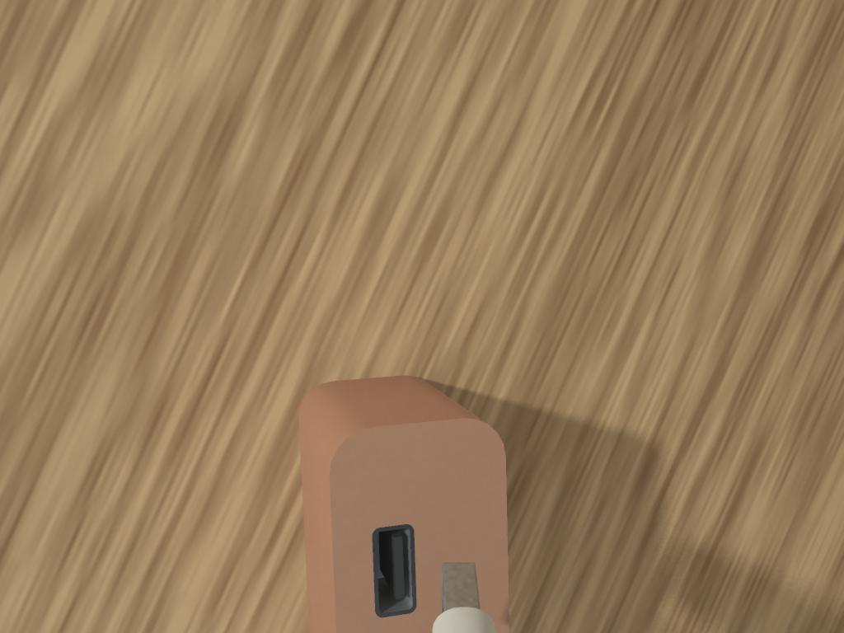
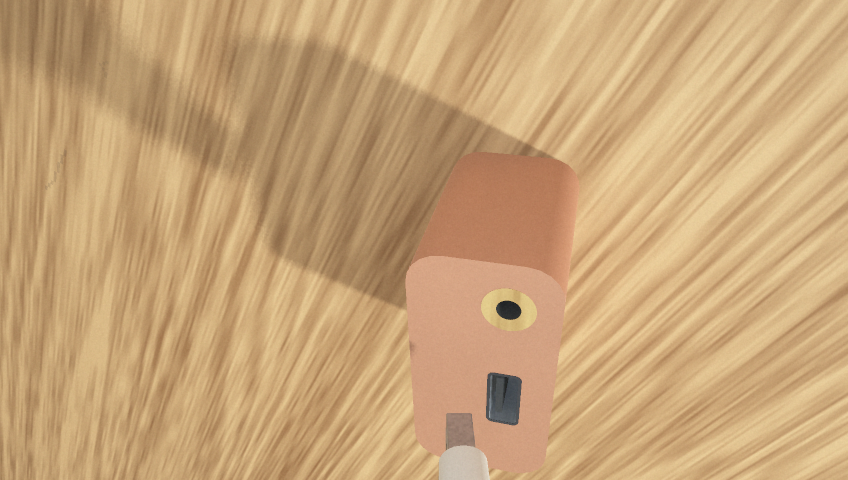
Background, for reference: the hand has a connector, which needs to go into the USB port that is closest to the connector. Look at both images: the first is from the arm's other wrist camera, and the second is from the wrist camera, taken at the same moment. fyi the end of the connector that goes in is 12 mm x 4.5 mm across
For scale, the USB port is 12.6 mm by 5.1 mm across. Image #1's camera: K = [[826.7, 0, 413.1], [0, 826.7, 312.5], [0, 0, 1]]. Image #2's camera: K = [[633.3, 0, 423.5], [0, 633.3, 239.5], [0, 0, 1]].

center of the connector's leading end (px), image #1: (457, 597)
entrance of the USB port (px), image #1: (394, 570)
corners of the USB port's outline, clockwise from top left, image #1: (376, 532), (409, 527), (412, 608), (379, 614)
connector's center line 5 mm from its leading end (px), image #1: (459, 622)
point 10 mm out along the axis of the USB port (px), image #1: (411, 600)
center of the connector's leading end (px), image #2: (458, 440)
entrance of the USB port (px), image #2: (503, 399)
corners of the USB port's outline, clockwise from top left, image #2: (490, 374), (518, 379), (515, 423), (488, 418)
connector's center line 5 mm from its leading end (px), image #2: (459, 459)
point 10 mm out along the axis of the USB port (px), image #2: (494, 443)
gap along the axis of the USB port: 11 mm
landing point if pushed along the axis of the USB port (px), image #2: (470, 393)
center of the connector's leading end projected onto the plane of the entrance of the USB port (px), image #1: (435, 565)

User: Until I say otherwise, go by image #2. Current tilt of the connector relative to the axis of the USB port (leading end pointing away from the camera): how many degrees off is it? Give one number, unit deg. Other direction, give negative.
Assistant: 17

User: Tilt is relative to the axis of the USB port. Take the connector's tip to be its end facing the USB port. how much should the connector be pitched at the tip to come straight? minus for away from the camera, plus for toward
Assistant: +17°

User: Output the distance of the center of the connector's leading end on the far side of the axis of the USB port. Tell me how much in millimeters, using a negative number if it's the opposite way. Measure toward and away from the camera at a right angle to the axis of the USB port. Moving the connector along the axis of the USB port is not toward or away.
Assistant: 1

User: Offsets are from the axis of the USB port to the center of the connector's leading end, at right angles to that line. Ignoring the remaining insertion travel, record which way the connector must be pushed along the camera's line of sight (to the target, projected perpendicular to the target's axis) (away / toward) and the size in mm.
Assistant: Toward, 1 mm

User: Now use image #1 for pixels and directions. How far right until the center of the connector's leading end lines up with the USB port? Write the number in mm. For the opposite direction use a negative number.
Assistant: -6
